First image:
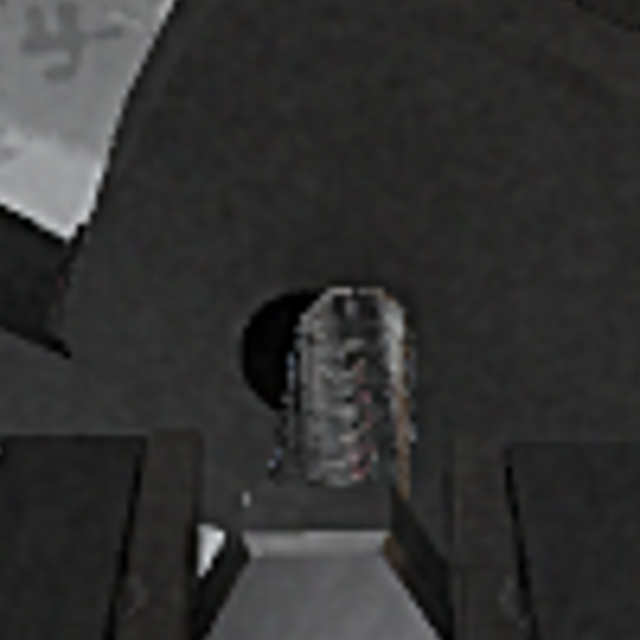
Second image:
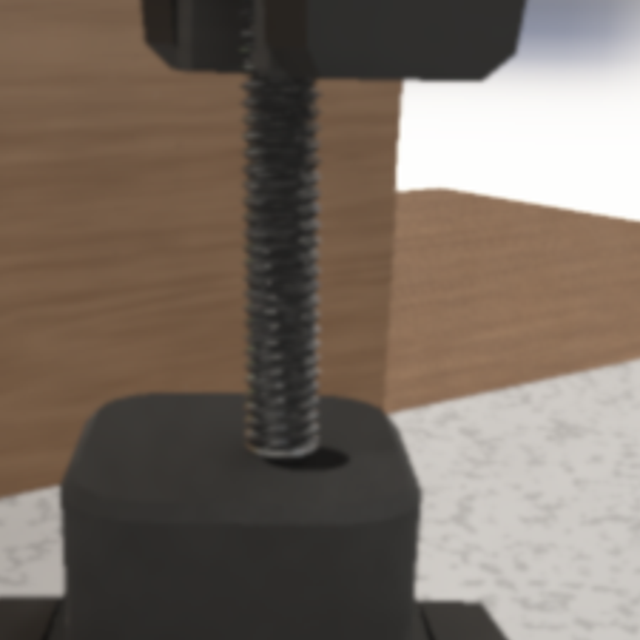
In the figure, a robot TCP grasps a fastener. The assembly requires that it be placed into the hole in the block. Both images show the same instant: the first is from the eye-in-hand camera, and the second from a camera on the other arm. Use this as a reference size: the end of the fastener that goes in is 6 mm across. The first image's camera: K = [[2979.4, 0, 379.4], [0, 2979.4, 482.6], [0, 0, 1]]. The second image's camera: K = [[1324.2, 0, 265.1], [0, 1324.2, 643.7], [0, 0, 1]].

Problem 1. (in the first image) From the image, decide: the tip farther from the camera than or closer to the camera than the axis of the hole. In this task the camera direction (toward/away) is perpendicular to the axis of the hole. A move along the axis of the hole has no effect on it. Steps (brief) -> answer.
The first image: tip at (356, 340), hole at (307, 355)
The second image: tip at (281, 447), hole at (306, 457)
Let g be the gap along the axis, d the offset away from the first image's camera, and s the offset to the right in the first image
s ≈ 2.4 mm
In the first image it looks -0.9 mm out along the axis: 0.34 g + 0.94 d - 0.02 s = -0.9
In the second image it looks 0.8 mm out along the axis: 0.96 g + 0.14 d + 0.26 s = 0.8
Solving: g = 0.3 mm, d = -1.0 mm
Answer: Closer
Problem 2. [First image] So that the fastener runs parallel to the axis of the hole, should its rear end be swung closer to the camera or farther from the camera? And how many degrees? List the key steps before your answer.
Tip at (356, 340)
30 mm back along its center line: (331, 563)
If it were straight, that would be at (351, 593)
The difference has a component of 28.4 px closer to the camera
At about 22.68 px/mm, that's 28.4 / 22.68 = 1.3 mm
Its rear end leans asin(1.3 / 30) = 2° that way, so its tip points farther from the camera
Answer: 2 degrees farther
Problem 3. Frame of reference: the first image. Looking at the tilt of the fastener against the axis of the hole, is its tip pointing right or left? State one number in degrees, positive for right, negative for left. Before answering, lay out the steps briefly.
Tip at (356, 340)
30 mm back along its center line: (331, 563)
If it were straight, that would be at (351, 593)
The difference has a component of 21.3 px left
At about 24.9 px/mm, that's 21.3 / 24.9 = 0.9 mm
Its rear end leans asin(0.9 / 30) = 2° that way, so its tip points right
Answer: 2
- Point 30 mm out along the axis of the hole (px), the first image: (291, 610)
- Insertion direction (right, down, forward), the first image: [0.00, -0.38, 0.92]
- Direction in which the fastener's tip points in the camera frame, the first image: [0.03, -0.34, 0.94]
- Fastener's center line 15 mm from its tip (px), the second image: (281, 255)
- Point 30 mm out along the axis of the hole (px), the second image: (319, 38)
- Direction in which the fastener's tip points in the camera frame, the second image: [0.01, 0.89, 0.46]
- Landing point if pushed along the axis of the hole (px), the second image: (281, 451)
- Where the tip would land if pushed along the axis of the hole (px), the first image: (356, 338)
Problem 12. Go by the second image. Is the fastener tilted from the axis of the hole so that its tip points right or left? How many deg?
1 degree right
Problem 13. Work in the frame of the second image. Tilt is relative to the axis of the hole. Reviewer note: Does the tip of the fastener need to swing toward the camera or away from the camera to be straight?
The tip needs to swing 3° toward the camera.
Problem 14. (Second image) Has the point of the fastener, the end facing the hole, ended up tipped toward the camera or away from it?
Away from it
